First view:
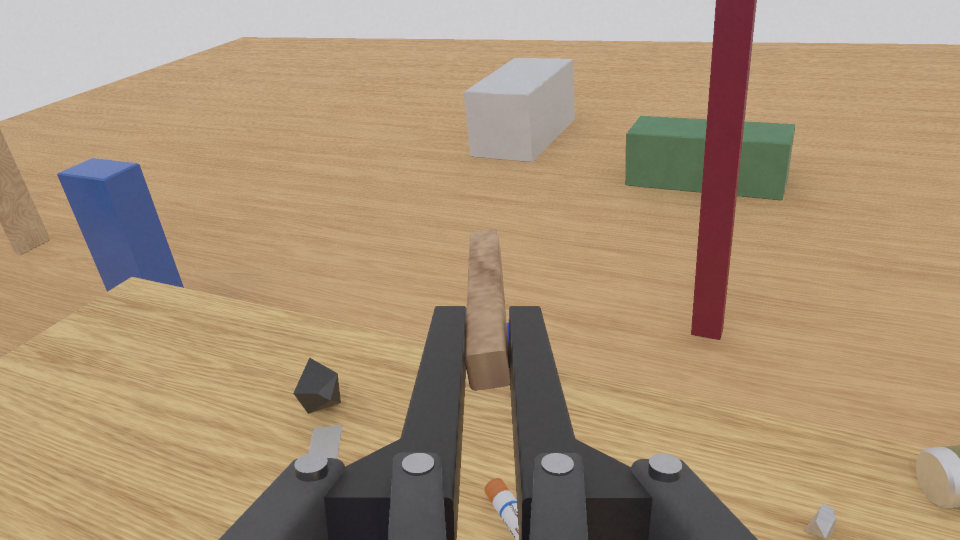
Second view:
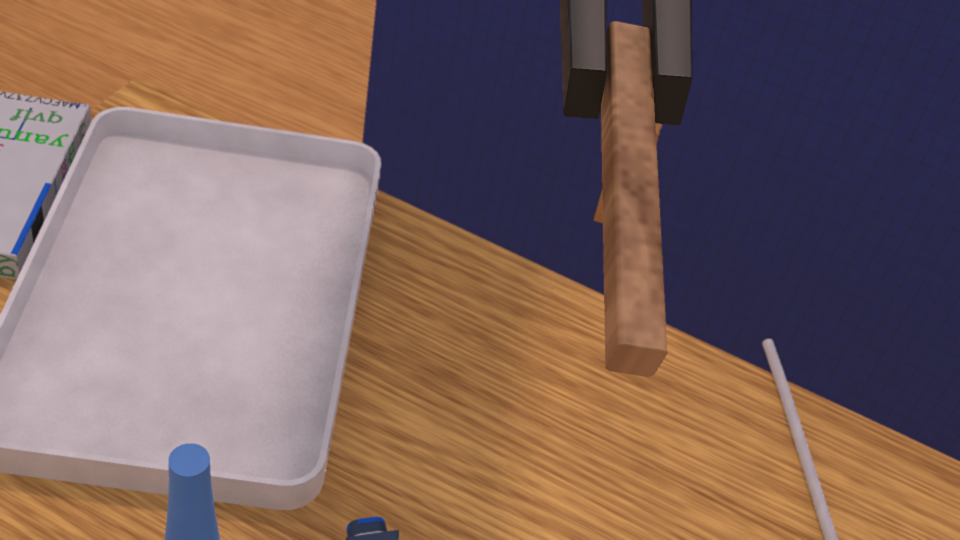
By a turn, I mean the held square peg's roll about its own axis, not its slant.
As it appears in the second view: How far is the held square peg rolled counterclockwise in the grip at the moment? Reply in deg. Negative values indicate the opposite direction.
-9.1

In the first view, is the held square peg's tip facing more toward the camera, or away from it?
away
